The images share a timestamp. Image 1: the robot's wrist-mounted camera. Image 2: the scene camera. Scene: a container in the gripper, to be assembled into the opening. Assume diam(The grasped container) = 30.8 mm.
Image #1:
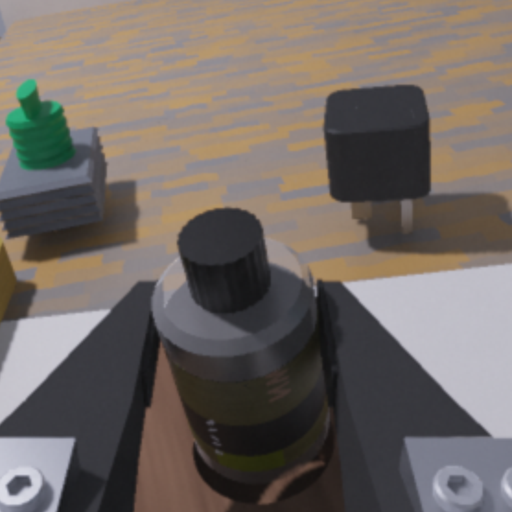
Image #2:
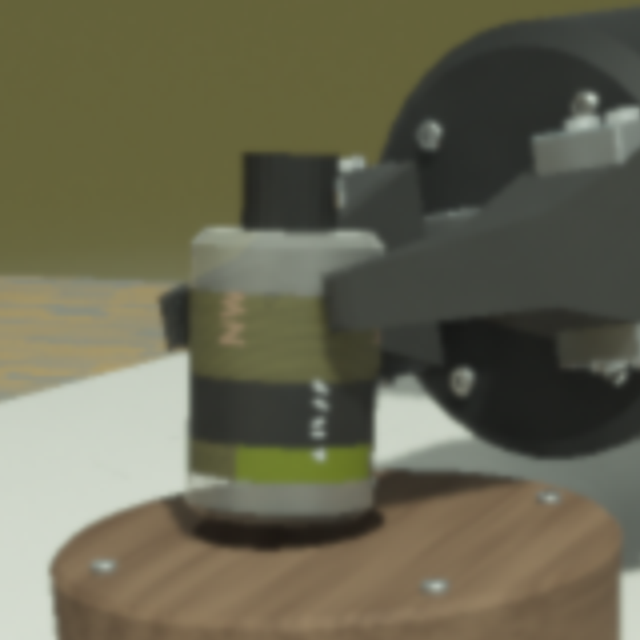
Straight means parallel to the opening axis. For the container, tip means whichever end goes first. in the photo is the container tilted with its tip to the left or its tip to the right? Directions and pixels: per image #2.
left
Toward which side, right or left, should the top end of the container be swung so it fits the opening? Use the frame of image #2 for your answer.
left
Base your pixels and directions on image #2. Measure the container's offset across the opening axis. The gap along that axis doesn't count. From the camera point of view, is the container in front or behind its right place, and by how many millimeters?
In front, 1.7 mm
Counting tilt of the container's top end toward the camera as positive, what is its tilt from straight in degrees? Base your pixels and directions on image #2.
-6°
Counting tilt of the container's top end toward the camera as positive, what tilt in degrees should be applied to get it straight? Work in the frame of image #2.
6°
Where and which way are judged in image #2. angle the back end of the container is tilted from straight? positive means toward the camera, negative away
-6°
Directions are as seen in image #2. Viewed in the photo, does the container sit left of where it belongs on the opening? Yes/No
Yes
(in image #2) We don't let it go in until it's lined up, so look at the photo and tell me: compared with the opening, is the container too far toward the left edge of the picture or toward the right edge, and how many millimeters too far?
Toward the left edge, 1.7 mm
